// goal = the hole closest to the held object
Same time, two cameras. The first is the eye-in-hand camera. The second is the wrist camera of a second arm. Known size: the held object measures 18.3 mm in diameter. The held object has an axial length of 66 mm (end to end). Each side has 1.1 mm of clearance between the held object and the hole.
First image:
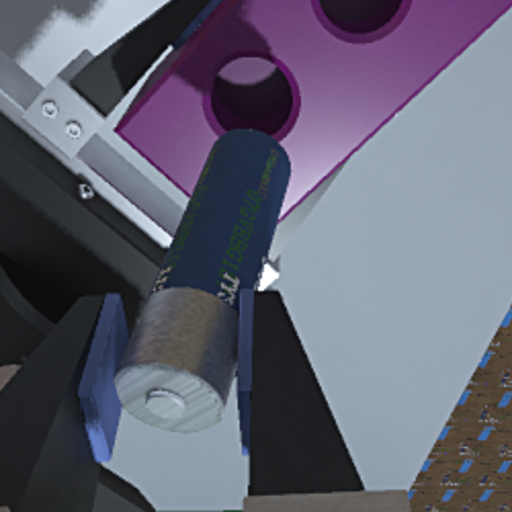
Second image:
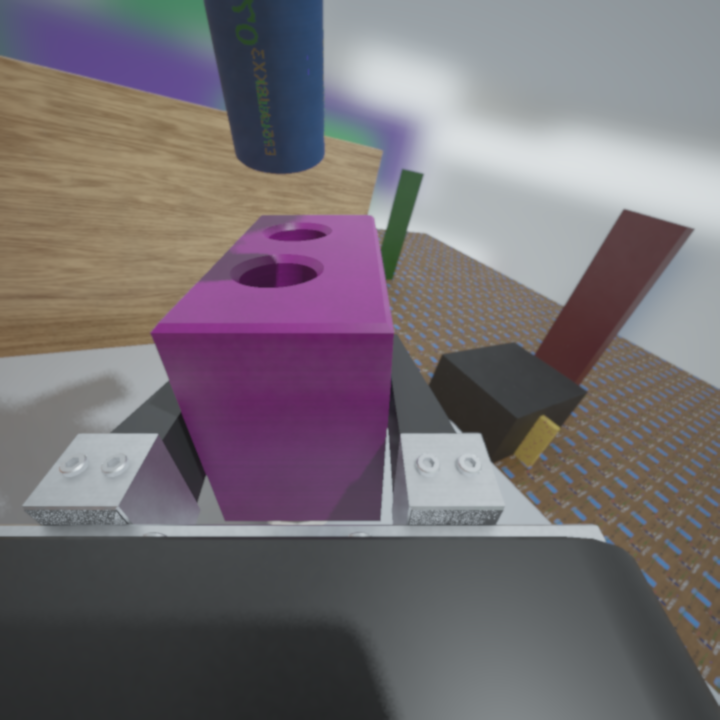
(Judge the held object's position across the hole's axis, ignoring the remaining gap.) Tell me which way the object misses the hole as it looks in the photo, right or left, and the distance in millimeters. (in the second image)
Right, 3.9 millimeters

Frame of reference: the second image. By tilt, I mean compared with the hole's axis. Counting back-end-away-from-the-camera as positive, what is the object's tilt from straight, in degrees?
-20.2 degrees

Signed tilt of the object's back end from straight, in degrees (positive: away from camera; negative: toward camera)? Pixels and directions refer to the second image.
-20.2°

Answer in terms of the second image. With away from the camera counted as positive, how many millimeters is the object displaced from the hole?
-5.8 mm

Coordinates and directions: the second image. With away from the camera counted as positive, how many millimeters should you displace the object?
5.8 mm
